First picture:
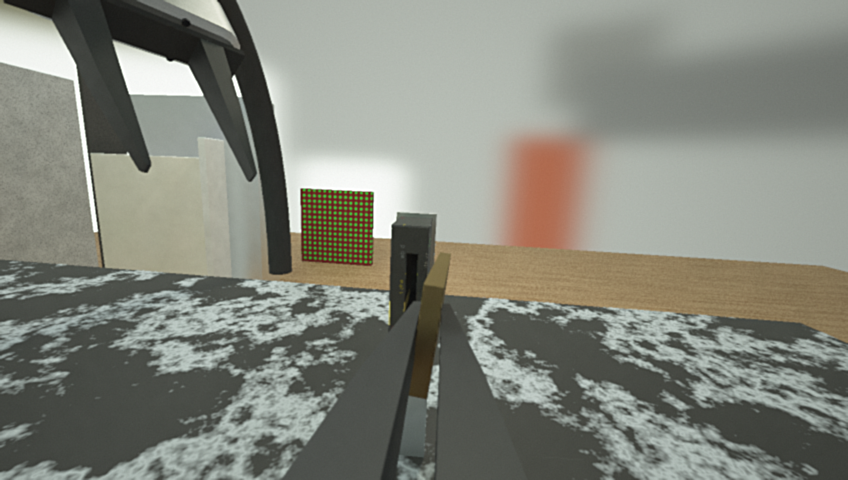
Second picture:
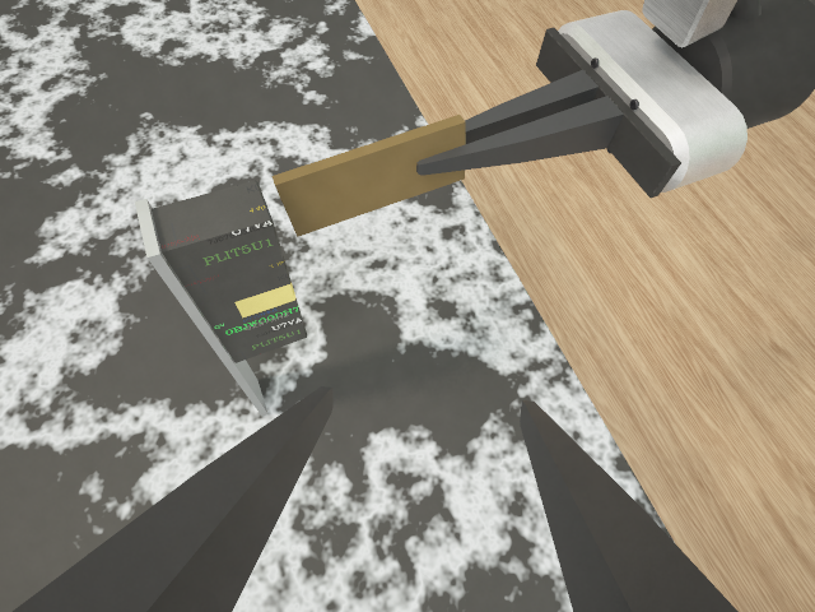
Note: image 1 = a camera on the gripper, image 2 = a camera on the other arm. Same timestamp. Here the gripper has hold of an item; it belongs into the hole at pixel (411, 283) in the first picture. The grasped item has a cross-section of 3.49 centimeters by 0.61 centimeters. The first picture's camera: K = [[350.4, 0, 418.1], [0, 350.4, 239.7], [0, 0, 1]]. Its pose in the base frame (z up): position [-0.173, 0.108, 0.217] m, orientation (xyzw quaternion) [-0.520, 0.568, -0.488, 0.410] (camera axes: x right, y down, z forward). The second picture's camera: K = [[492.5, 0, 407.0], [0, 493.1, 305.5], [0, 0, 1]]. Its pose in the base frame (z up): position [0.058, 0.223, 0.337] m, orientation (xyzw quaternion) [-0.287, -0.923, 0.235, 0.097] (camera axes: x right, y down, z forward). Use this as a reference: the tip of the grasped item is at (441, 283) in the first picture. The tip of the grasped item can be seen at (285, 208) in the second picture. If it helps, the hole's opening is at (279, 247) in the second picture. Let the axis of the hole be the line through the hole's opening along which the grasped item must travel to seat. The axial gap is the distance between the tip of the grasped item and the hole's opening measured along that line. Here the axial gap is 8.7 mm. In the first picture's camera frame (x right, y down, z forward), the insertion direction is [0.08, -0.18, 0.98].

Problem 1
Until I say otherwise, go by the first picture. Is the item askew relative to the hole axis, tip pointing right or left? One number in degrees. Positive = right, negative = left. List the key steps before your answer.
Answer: Tip at (441, 283)
50 mm back along its center line: (434, 307)
If it were straight, that would be at (439, 320)
The difference has a component of 6.8 px left
At about 2.43 px/mm, that's 6.8 / 2.43 = 2.8 mm
Its tail end leans asin(2.8 / 50) = 3° that way, so its tip points right
Answer: 3
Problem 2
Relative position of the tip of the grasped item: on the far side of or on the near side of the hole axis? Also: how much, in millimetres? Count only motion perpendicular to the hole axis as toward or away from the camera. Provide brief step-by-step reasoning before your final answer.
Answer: The first picture: tip at (441, 283), hole at (411, 283)
The second picture: tip at (285, 208), hole at (279, 247)
Let g be the gap along the axis, d the offset away from the first picture's camera, and s the offset to the right in the first picture
s ≈ 16.8 mm
In the first picture it looks -4.9 mm out along the axis: 0.32 g + 0.94 d - 0.12 s = -4.9
In the second picture it looks 8.5 mm out along the axis: 1.0 g - 0.02 d - 0.02 s = 8.5
Solving: g = 8.7 mm, d = -6.0 mm
Answer: Near side, 6.0 mm
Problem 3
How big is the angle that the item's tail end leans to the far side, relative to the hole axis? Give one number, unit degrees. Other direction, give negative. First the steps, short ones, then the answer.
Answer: If it were straight, the item would be seen about 18° from end-on
It's seen about 12° from end-on
Its tail end leans 18 - 12 = 6° to the near side, so its tip points to the far side
Answer: -6
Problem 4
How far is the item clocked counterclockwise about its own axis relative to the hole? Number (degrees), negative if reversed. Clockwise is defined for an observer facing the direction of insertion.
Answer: -5
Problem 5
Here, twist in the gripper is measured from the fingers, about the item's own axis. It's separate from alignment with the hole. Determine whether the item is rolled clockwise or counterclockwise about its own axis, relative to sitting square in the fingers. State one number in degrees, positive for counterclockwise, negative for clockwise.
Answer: -5
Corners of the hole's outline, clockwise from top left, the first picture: (406, 253), (417, 254), (415, 312), (404, 311)
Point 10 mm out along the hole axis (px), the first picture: (409, 288)
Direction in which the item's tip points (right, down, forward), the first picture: [0.12, -0.07, 0.99]
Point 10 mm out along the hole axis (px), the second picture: (300, 240)
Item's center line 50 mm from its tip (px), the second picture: (385, 174)
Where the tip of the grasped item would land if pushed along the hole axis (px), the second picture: (266, 213)
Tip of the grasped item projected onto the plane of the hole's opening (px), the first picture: (441, 279)
